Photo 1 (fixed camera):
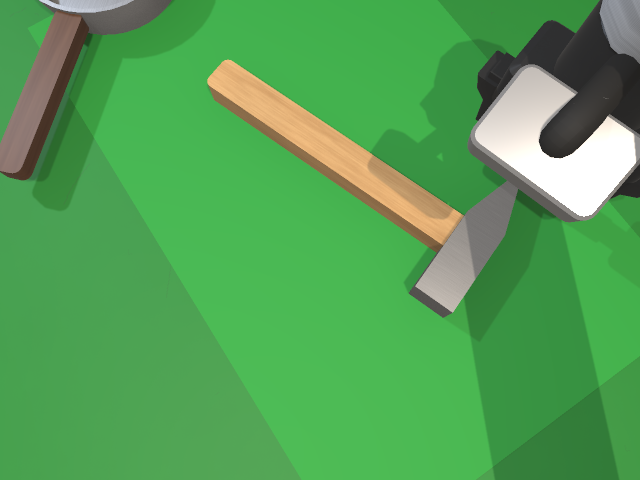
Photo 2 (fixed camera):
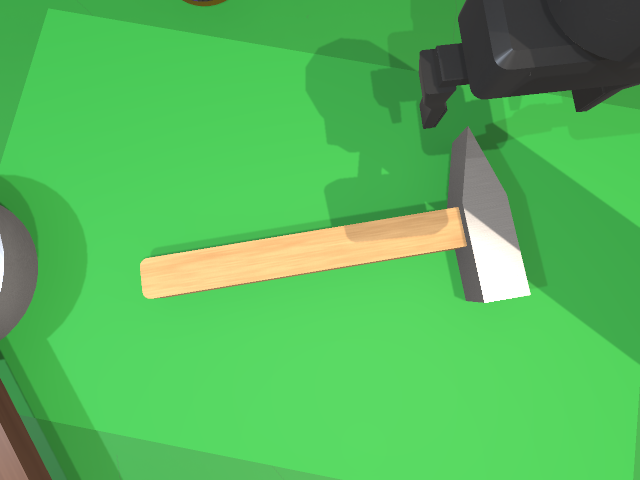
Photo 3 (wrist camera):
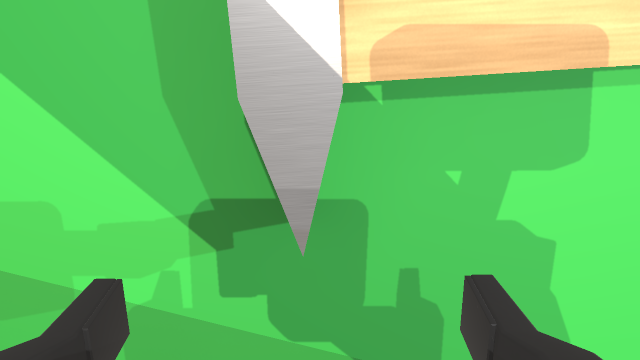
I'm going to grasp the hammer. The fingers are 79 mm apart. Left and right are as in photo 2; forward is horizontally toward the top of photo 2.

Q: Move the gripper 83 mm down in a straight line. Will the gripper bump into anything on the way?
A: Yes.
